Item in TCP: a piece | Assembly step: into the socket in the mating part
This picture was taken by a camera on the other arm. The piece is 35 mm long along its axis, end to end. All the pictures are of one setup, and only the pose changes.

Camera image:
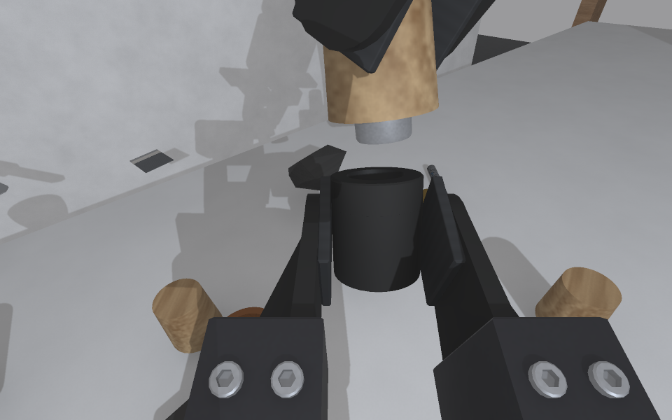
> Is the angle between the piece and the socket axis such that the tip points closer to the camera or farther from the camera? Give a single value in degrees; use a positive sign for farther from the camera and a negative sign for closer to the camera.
8

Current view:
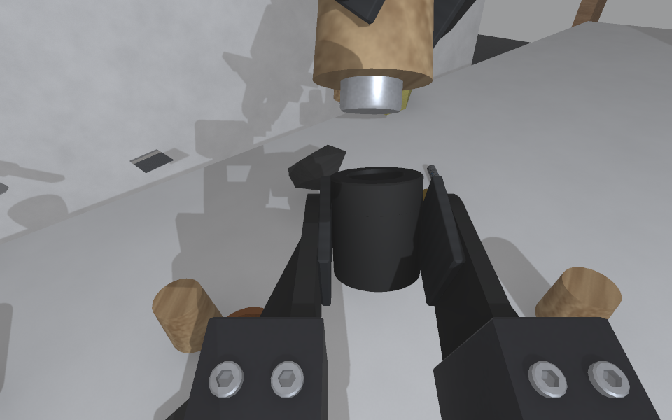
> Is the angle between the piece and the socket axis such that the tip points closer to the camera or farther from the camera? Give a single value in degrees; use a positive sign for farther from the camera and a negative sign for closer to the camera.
-5

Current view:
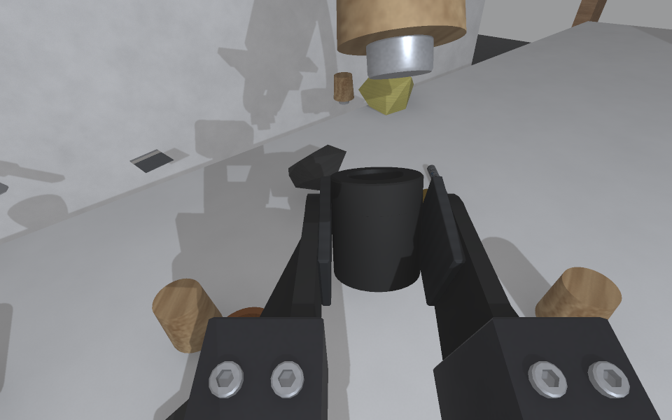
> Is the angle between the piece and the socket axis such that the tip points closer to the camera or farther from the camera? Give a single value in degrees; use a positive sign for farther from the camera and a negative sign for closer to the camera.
1

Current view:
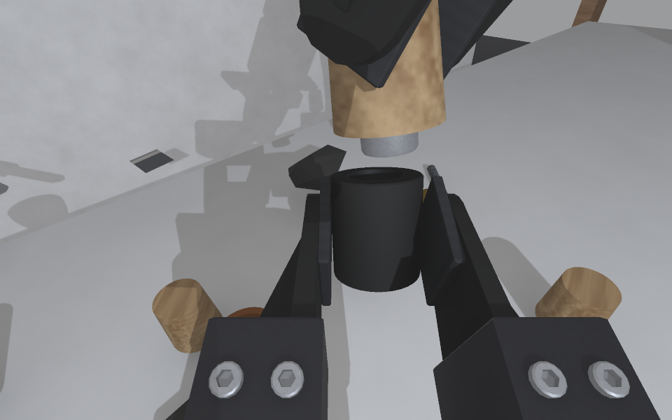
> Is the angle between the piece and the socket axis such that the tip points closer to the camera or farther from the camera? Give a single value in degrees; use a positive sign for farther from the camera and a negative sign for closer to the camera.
9

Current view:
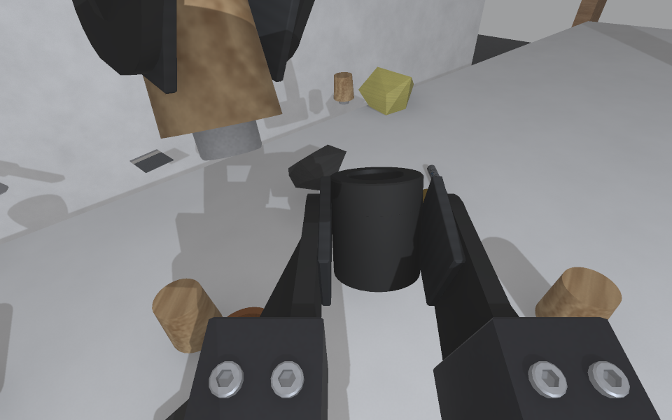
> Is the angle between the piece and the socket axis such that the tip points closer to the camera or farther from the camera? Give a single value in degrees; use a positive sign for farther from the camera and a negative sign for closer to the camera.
2

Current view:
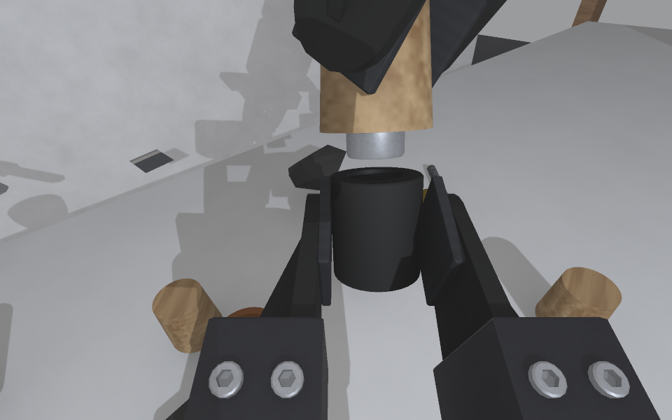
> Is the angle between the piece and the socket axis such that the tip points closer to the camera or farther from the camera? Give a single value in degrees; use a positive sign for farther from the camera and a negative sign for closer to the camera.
0
